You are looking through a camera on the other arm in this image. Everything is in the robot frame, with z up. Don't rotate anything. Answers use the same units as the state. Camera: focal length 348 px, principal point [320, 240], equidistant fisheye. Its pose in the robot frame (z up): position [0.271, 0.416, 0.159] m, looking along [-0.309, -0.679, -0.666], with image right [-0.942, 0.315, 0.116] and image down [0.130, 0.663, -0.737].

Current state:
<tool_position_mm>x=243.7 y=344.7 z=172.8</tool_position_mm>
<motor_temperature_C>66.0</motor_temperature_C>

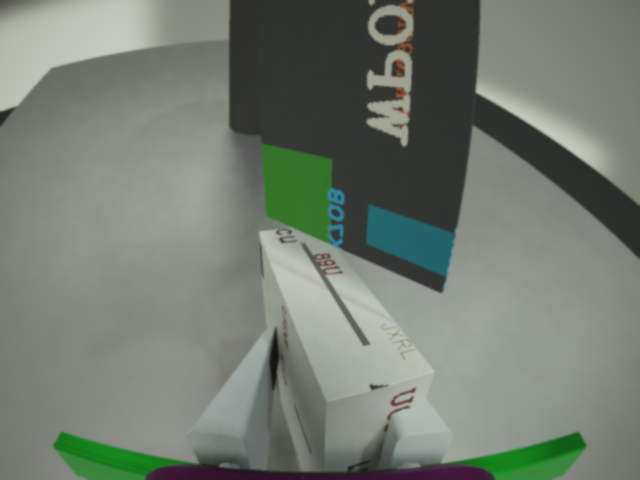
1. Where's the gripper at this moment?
x=243.7 y=344.7 z=172.8
